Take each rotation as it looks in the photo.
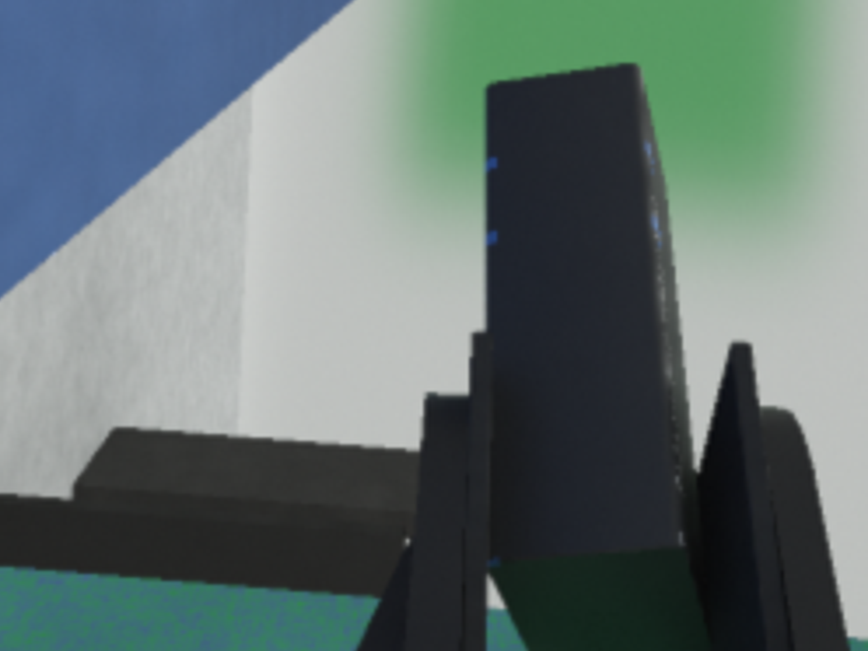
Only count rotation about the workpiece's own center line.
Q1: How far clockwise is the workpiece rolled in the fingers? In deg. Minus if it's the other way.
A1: -14

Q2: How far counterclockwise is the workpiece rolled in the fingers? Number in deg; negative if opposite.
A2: 14
